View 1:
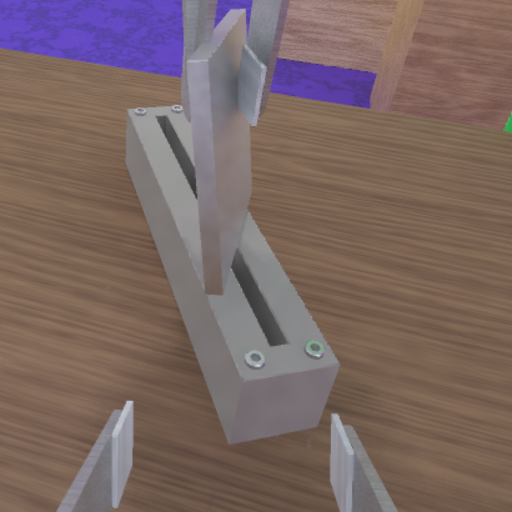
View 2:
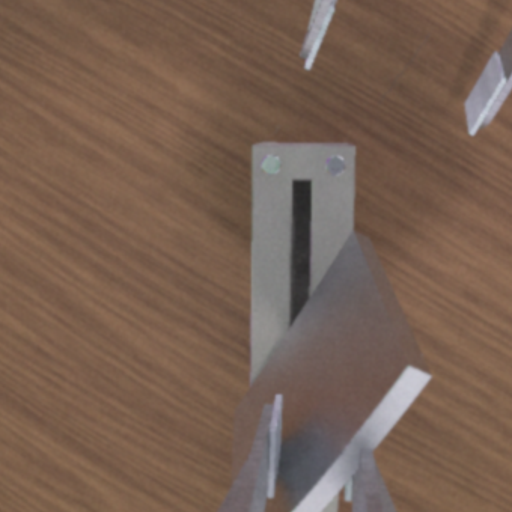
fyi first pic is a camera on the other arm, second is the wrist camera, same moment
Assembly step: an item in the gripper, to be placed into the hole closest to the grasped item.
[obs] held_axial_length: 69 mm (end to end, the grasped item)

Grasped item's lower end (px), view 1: [231, 236]
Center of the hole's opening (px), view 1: [238, 265]
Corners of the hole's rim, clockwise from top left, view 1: [200, 205], [214, 204], [288, 342], [270, 345]
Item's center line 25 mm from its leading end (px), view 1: [228, 169]
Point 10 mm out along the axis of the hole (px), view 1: [242, 242]
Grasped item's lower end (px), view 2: [298, 330]
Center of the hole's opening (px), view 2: [299, 296]
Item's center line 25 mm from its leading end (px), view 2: [304, 378]
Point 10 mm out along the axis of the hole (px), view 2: [298, 305]
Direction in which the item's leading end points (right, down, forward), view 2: [0.04, -0.26, 0.96]
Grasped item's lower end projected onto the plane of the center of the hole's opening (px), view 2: [299, 324]
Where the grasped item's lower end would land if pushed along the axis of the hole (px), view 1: [229, 248]
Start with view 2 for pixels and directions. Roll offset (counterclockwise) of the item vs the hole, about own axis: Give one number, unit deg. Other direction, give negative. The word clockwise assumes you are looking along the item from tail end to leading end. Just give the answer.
-29
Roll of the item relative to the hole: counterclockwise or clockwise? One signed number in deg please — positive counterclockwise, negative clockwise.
-29
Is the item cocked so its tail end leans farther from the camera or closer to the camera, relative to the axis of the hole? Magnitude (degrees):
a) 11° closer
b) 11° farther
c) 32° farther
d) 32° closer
b
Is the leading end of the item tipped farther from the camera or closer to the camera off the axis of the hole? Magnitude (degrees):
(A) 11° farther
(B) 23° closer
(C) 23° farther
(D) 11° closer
D
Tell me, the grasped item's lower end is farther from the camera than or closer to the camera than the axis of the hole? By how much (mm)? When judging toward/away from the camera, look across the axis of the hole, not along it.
9 mm farther
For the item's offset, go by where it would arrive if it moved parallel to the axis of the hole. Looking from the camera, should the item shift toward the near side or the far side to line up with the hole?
Near side
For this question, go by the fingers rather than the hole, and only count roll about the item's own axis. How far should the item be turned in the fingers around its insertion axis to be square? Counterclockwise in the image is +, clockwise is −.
30°
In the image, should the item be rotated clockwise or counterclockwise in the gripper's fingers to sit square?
counterclockwise
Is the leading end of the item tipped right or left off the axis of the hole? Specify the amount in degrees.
7° left
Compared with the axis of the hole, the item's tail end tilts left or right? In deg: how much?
7° right
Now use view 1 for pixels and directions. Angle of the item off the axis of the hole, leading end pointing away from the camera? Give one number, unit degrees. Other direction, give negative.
-8
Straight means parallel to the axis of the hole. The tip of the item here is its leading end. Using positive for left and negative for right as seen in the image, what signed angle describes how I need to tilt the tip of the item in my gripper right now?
11°
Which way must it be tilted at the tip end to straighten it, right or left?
left
